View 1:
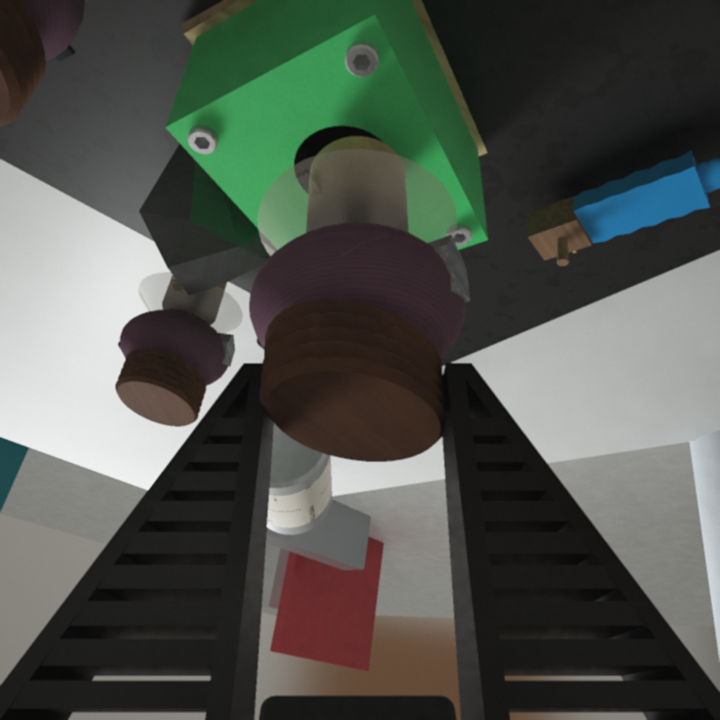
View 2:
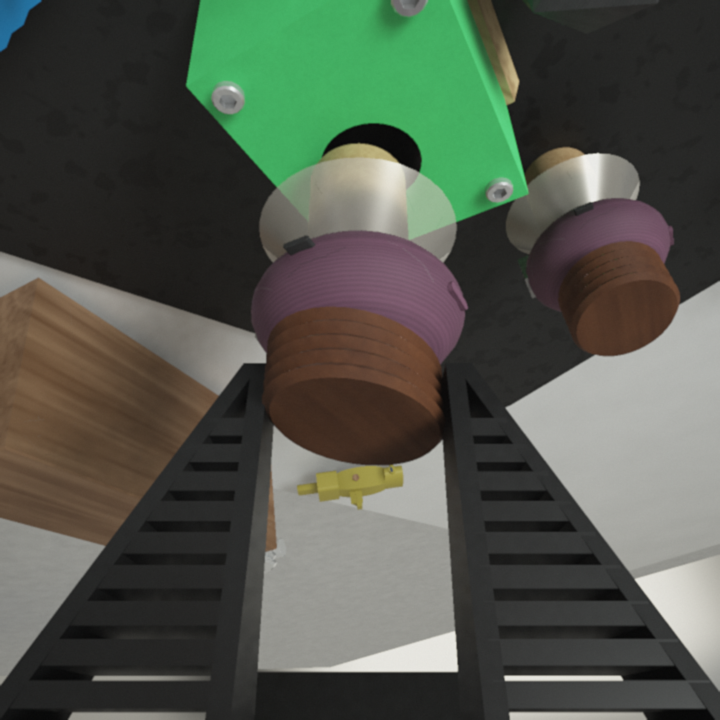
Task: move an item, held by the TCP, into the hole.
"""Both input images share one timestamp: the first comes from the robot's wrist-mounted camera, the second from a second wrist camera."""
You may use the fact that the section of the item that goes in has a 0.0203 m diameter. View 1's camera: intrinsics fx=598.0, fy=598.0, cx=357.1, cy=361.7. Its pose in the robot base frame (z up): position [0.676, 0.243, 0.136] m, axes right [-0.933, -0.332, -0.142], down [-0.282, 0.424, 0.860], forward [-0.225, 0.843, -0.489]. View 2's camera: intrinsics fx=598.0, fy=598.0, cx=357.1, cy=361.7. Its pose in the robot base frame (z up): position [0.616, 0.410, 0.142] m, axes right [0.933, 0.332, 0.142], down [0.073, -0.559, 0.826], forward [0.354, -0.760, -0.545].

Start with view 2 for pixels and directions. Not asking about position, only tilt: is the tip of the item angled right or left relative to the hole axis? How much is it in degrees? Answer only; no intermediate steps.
2 deg right

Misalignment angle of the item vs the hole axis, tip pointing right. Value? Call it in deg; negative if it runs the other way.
2

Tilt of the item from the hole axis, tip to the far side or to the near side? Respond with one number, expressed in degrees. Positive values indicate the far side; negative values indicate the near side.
2

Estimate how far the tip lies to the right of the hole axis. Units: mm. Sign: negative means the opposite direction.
-3

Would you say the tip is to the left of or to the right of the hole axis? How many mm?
3 mm left

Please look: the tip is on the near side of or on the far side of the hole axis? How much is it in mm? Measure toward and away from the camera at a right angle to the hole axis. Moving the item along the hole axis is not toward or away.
1 mm to the far side

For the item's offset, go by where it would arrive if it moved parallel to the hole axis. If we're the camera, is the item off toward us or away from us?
away from us

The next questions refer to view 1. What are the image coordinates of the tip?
[357, 174]

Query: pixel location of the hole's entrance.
[344, 169]

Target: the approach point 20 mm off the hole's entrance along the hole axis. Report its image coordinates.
[339, 236]

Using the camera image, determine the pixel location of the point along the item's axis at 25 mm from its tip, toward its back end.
[357, 264]

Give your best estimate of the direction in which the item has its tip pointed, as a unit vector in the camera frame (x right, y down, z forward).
[0.00, -0.85, 0.52]

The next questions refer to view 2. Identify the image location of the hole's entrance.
[371, 165]

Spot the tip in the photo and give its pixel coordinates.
[357, 180]

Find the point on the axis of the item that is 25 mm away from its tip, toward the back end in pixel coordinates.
[357, 270]

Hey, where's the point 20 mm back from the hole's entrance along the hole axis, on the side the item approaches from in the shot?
[376, 235]

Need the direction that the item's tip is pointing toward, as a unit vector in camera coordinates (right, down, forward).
[0.00, -0.85, 0.52]

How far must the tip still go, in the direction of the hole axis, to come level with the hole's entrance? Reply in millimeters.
3 mm

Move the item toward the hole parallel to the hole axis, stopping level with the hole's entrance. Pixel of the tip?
[357, 170]

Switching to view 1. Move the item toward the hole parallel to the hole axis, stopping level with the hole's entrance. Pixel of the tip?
[357, 164]
